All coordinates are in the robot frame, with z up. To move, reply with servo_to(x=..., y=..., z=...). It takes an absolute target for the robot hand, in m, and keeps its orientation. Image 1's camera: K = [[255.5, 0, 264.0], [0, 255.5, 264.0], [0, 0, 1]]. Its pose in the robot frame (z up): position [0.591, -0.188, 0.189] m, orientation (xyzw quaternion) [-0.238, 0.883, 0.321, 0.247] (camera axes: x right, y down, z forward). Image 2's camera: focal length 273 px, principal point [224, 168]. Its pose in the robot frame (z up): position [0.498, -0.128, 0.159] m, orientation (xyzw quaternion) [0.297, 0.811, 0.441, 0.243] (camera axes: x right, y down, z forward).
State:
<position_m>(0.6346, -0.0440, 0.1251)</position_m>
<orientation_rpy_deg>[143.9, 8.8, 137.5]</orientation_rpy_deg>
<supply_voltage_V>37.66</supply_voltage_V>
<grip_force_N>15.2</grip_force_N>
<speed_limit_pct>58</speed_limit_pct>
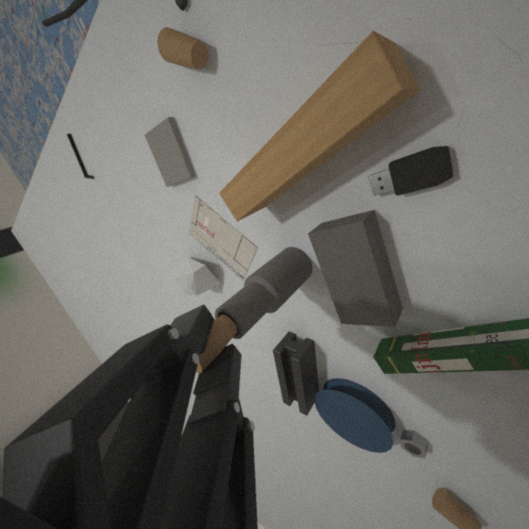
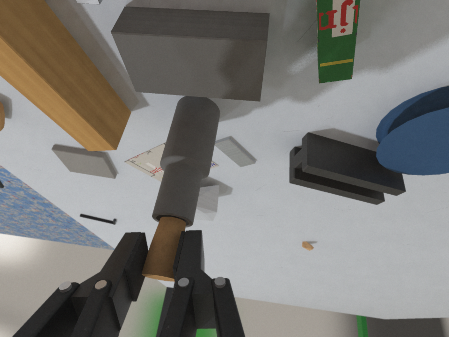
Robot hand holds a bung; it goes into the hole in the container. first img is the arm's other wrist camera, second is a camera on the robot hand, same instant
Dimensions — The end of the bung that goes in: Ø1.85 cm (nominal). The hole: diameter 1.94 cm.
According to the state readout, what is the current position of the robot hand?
(0.6346, -0.0440, 0.1251)
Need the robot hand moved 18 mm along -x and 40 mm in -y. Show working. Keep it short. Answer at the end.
Now at (0.6346, -0.0440, 0.1251)
Move by (-0.0180, -0.0400, 0.0000)
x: 0.6346 - 0.0180 = 0.6166
y: -0.0440 - 0.0400 = -0.0840
z: 0.1251 + 0.0000 = 0.1251
=> servo_to(x=0.6166, y=-0.0840, z=0.1251)
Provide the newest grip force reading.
15.2 N
